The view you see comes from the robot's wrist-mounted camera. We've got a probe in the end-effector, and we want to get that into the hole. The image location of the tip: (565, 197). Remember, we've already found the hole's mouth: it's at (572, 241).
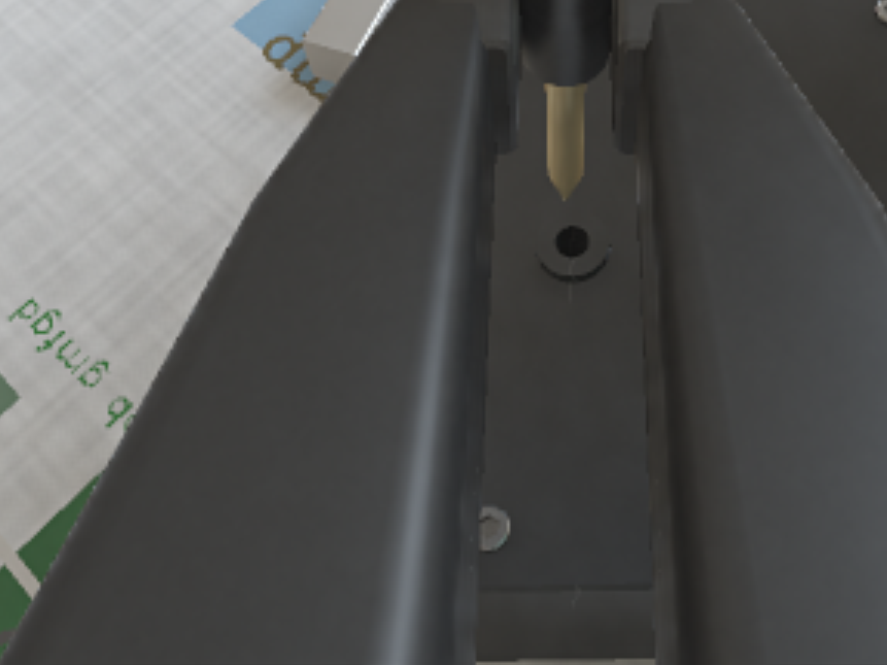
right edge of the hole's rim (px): (589, 240)
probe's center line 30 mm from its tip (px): (565, 23)
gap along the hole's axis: 13.4 mm
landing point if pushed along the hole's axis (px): (571, 257)
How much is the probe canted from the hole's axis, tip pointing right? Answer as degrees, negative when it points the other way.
-3
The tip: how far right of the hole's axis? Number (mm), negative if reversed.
-0.3
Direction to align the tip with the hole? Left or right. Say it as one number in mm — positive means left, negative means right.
-0.3
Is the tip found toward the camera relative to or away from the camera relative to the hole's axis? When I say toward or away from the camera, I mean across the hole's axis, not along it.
toward
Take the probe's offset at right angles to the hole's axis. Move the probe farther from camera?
Yes
